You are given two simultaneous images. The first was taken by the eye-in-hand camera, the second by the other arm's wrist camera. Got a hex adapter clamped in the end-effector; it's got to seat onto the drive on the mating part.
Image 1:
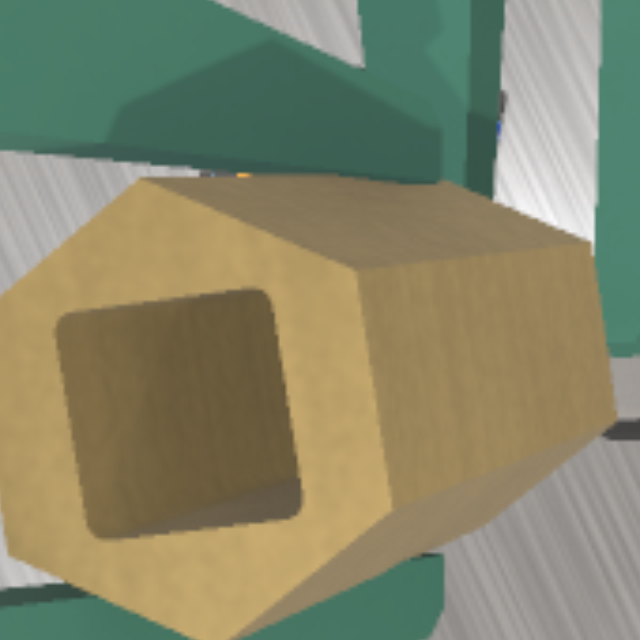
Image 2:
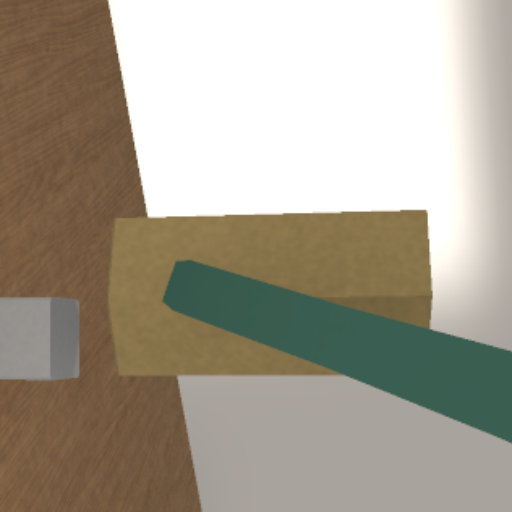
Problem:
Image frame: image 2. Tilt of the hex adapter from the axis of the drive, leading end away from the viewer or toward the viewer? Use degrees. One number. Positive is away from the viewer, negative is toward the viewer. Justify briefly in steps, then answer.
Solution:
If it were straight, the hex adapter would be seen about 73° from end-on
It's seen about 79° from end-on
Its rear end leans 79 - 73 = 6° away from the viewer, so its leading end points toward the viewer
Answer: -6
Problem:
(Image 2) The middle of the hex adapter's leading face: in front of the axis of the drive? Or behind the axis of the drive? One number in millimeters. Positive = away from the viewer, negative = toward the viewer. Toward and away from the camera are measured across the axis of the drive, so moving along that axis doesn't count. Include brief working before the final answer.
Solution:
Image 2: leading end at [123, 295], drive at [65, 338]
Image 1: leading end at [458, 350], drive at [418, 337]
Let g be the gap along the axis, d the offset away from image 2's camera, and s the offset downward in image 2
s ≈ -5.0 mm
In image 2 it looks 6.7 mm out along the axis: 0.93 g + 0.36 d + 0.01 s = 6.7
In image 1 it looks 0.5 mm across the axis (down is positive): 0.99 d + 0.15 s = 0.5
Solving: g = 6.8 mm, d = 1.3 mm
Answer: 1.3
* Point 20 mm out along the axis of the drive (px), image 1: [270, 322]
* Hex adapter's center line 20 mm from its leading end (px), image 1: [311, 384]
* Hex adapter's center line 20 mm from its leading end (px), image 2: [297, 292]
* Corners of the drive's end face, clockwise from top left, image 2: [50, 296], [79, 299], [79, 377], [50, 380]
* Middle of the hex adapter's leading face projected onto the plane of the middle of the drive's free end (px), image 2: [69, 295]
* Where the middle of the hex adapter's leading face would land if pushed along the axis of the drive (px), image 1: [499, 354]
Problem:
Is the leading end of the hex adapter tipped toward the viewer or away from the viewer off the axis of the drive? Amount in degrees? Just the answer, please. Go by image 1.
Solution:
1° away
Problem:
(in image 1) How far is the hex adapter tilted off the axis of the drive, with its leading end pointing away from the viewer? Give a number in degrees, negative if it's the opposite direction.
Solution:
1
